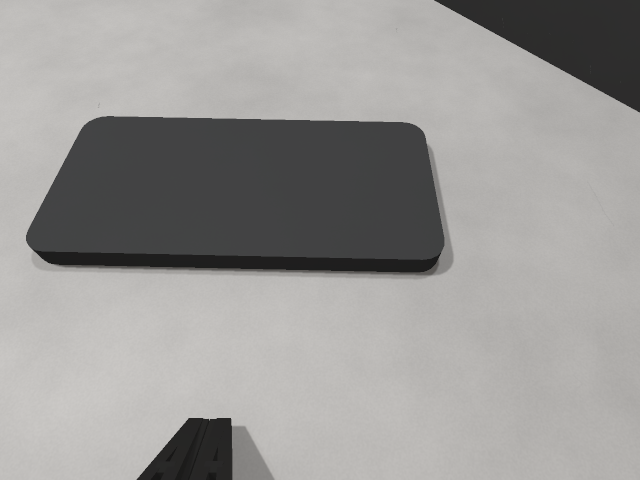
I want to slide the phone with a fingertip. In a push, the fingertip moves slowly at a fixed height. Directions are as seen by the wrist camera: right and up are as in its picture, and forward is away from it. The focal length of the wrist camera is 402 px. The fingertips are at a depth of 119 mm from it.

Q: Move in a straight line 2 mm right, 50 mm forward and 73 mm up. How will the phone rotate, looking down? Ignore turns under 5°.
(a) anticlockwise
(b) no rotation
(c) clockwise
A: b

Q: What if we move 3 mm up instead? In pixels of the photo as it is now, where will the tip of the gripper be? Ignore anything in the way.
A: (210, 414)

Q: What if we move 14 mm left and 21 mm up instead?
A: (163, 353)

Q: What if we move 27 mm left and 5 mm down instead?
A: (120, 439)
